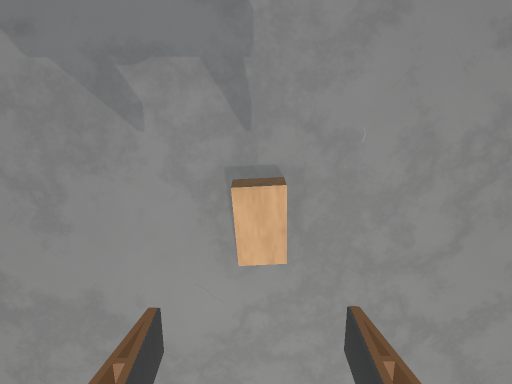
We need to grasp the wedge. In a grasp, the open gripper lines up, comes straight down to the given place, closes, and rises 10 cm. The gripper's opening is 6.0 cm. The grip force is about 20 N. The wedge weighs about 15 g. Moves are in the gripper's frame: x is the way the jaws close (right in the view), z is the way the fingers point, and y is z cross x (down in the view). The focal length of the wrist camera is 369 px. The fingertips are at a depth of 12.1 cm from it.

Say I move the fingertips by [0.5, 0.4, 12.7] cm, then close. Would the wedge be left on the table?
No.

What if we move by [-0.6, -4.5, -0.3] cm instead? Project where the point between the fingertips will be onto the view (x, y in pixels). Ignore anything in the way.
[231, 200]

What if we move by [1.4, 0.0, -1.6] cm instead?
[303, 364]
